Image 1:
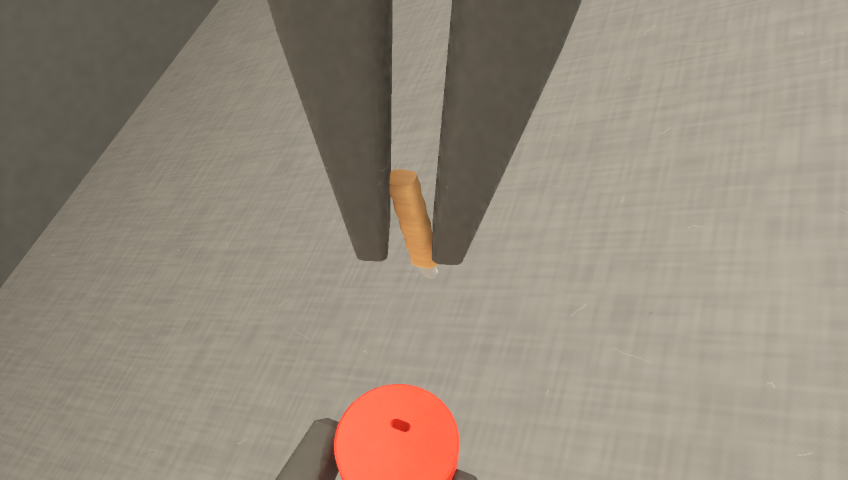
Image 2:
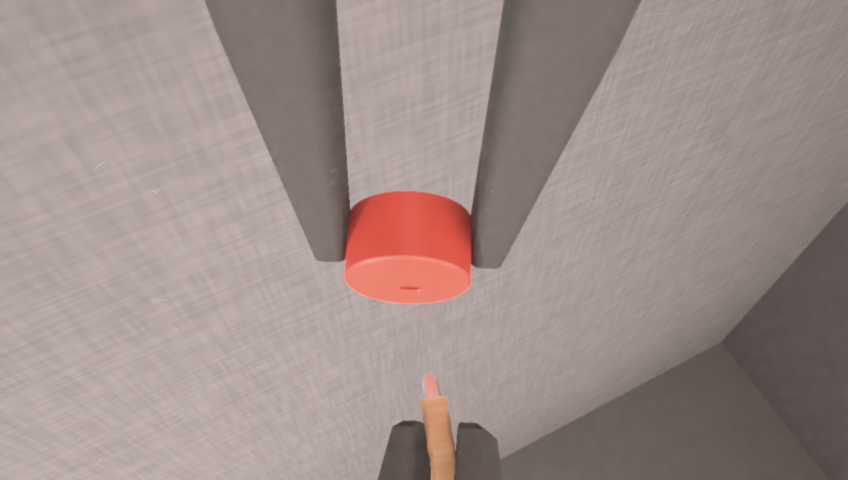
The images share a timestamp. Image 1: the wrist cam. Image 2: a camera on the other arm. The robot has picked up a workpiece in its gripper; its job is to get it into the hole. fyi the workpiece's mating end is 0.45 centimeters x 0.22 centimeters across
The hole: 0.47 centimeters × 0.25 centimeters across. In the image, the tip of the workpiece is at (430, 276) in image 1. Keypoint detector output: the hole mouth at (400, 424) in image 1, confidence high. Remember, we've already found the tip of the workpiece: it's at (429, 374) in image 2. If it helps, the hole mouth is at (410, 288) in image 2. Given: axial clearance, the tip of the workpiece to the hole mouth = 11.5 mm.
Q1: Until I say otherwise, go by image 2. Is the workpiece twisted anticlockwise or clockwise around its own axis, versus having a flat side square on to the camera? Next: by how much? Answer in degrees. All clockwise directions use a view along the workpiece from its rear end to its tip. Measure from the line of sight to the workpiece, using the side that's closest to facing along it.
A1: Unclear from this view: somewhere between 22° clockwise and 7° anticlockwise. A closer look or another angle would help.
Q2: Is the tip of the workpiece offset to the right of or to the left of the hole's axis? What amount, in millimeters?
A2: right, 5.5 mm
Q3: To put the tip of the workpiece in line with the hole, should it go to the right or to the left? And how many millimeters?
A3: left, 5.5 mm
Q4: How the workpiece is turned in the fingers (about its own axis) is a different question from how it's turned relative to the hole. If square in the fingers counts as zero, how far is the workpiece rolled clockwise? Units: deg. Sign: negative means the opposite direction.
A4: 22
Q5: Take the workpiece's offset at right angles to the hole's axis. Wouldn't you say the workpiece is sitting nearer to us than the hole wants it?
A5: No
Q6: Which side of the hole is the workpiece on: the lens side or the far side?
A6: the far side
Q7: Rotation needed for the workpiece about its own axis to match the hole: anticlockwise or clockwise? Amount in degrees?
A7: anticlockwise, 1°
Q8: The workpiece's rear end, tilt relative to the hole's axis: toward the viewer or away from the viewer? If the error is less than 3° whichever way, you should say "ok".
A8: ok
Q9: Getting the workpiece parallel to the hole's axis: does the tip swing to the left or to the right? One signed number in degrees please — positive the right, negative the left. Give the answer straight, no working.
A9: 11
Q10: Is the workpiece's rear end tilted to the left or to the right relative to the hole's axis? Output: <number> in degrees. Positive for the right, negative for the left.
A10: 11
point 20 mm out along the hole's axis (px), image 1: (396, 384)
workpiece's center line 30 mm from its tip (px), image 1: (405, 191)
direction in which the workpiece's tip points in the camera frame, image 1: [0.19, 0.67, 0.72]
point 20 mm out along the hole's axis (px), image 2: (406, 374)
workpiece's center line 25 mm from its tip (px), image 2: (445, 470)
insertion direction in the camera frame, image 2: [0.03, -0.91, 0.42]
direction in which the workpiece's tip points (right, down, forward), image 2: [-0.16, -0.89, 0.42]
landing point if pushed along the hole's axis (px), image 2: (430, 333)
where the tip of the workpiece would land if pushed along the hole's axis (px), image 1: (430, 302)
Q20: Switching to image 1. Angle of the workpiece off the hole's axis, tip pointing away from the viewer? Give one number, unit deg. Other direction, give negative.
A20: -4
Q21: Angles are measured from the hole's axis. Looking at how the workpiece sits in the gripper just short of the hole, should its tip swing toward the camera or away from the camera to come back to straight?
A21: Its tip should swing 4° away from the camera.
